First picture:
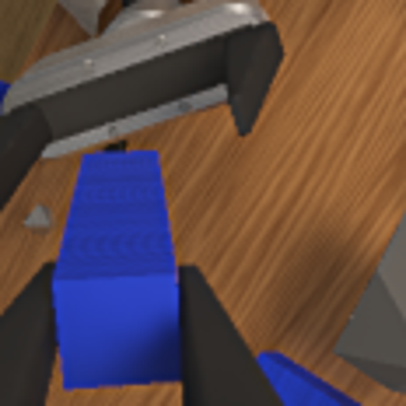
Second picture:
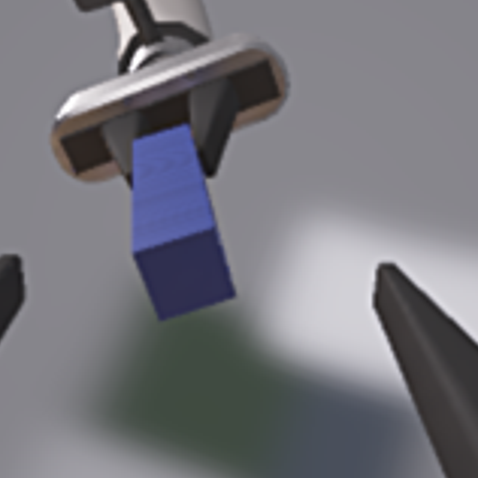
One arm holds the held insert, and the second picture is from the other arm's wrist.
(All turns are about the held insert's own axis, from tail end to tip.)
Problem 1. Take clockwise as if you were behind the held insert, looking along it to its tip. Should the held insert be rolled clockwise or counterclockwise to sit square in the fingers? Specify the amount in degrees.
4 deg clockwise

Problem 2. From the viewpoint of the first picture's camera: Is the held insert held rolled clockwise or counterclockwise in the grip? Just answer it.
Counterclockwise
